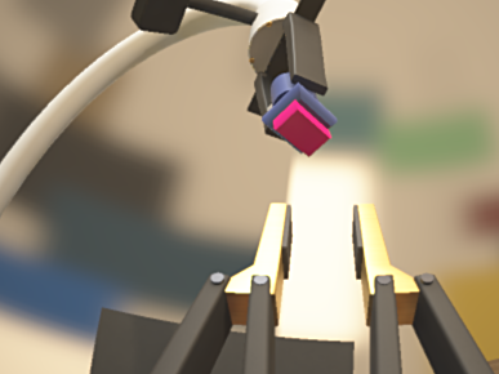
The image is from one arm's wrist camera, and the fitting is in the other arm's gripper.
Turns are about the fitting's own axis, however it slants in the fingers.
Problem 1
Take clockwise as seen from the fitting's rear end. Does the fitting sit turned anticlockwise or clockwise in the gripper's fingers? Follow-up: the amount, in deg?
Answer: 20° anticlockwise
